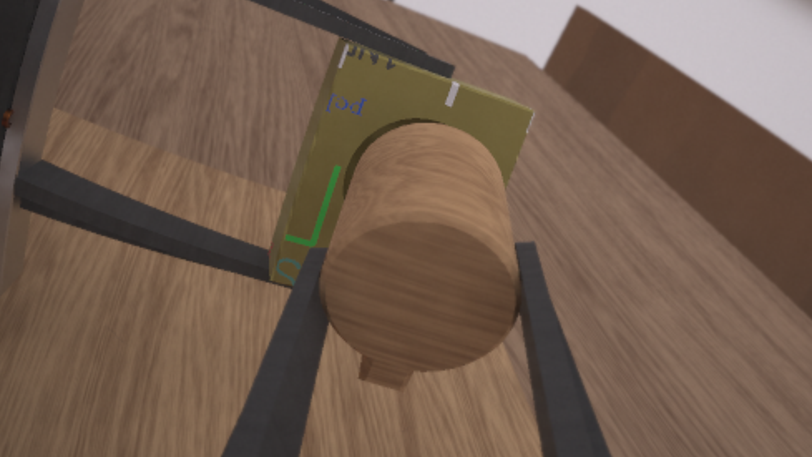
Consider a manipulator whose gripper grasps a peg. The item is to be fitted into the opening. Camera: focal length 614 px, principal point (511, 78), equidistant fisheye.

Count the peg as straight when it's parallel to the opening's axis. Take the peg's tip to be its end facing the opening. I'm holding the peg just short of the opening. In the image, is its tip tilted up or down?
Up
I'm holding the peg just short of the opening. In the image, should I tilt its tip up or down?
Down
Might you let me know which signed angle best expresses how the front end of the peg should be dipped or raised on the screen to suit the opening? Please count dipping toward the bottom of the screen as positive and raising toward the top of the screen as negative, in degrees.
+7.1°
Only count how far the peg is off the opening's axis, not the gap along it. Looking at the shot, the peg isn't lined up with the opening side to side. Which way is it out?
Right
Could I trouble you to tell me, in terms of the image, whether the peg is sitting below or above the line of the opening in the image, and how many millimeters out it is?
Above, 3 mm
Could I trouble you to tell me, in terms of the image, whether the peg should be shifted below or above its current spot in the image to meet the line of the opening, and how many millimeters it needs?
Below, 3 mm
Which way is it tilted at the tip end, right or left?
right
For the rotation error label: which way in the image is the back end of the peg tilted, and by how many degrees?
Left, 17.1°
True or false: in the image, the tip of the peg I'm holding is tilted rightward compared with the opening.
True
